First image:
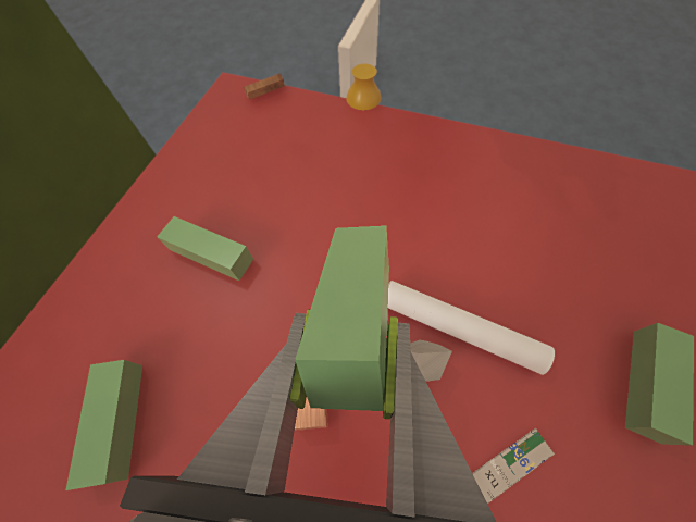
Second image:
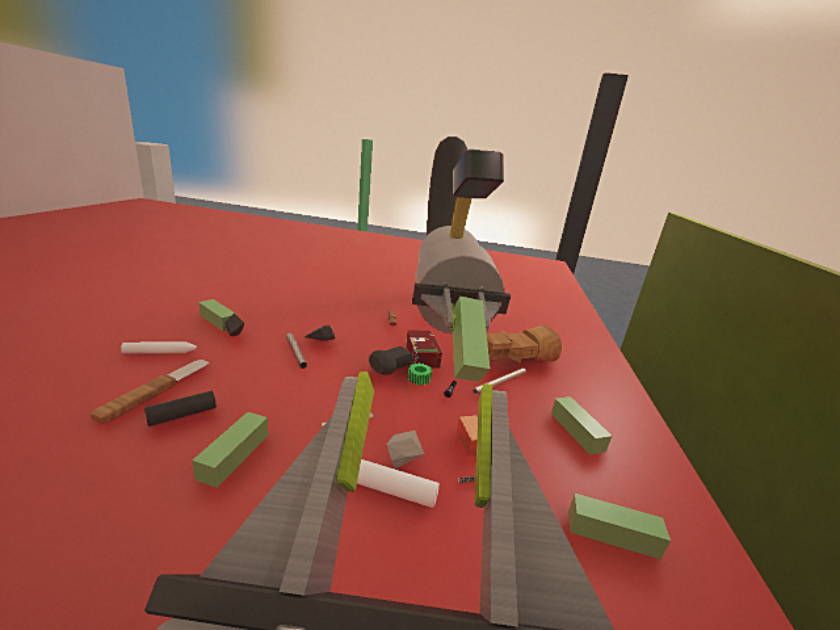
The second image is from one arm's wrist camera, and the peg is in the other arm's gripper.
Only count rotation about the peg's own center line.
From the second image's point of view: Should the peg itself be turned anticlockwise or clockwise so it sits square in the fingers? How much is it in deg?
anticlockwise, 8°
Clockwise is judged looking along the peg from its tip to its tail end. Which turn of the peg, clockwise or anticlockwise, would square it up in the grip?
anticlockwise
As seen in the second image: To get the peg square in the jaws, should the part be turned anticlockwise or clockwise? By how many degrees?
anticlockwise, 8°
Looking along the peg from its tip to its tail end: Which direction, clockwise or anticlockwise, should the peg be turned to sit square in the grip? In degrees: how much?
anticlockwise, 8°
